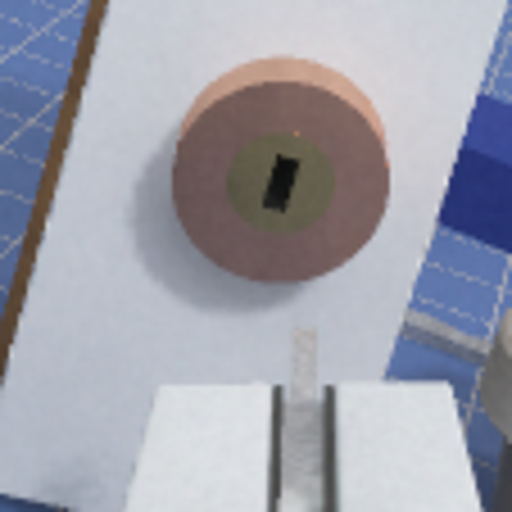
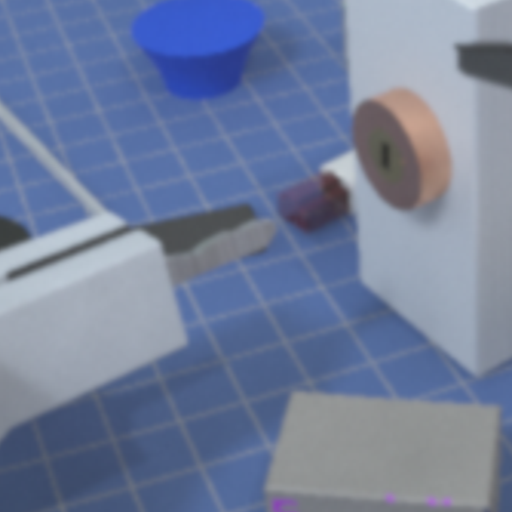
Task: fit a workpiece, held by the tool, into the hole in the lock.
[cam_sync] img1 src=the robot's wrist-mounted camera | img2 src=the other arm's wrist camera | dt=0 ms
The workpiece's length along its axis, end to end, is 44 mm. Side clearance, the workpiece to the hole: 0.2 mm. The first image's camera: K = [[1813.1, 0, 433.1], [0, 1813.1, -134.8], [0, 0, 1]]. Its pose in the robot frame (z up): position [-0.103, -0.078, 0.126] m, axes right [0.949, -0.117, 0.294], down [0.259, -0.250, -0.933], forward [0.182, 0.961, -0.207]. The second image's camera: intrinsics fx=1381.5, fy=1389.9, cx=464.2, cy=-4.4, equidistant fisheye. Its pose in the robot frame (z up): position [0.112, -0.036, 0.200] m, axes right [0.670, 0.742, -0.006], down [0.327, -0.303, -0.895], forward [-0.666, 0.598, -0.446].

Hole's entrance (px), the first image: (281, 183)
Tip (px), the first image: (304, 336)
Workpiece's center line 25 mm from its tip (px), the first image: (302, 483)
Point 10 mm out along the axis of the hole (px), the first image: (279, 222)
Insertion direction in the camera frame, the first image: [-0.06, -0.23, 0.97]
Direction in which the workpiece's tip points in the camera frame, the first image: [-0.06, -0.23, 0.97]
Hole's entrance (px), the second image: (385, 156)
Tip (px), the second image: (273, 224)
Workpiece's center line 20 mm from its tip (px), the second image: (183, 263)
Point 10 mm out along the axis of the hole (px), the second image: (345, 173)
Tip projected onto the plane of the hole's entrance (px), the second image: (396, 171)
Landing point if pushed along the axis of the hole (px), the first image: (306, 208)

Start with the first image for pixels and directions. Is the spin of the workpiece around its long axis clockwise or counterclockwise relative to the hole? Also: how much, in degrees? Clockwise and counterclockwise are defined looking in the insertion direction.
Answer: Counterclockwise, 16 deg

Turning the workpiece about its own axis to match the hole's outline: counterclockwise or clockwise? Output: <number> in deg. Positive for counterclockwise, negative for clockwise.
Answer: -16

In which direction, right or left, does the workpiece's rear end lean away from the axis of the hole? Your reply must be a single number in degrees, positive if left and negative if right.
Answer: 0

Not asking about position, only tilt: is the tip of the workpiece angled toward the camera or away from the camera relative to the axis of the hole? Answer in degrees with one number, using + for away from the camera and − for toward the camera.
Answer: 0

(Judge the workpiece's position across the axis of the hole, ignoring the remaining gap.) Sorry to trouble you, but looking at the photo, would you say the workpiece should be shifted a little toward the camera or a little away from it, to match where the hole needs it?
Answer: toward

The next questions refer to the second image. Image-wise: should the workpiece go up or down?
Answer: Up

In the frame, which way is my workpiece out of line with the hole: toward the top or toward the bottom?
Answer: bottom
